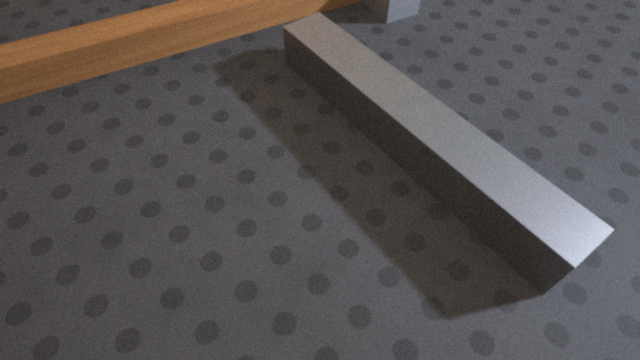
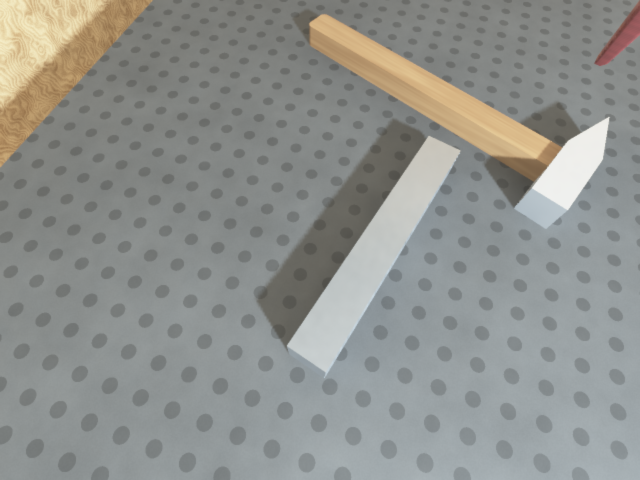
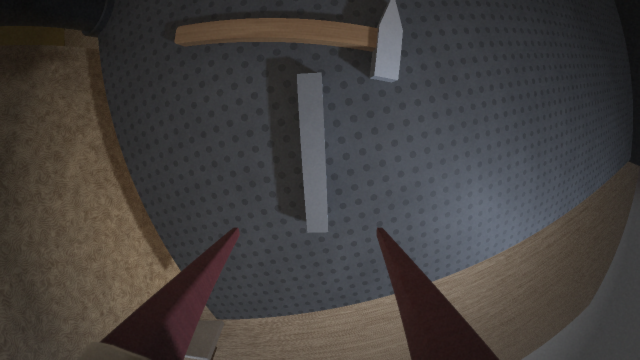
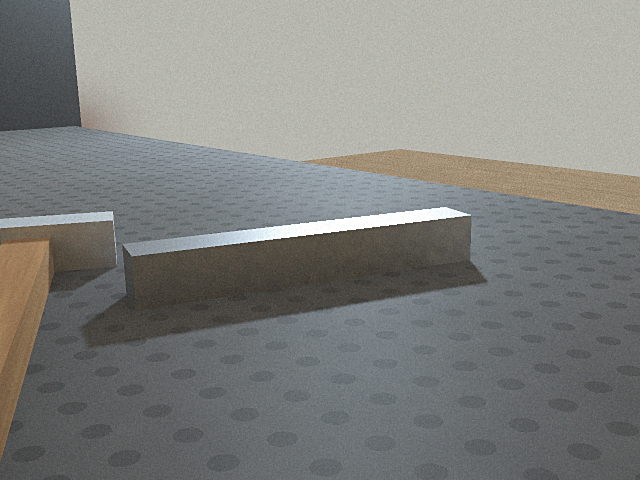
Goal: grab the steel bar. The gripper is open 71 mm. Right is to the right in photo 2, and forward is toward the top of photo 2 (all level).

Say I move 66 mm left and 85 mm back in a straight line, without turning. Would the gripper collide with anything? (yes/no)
no
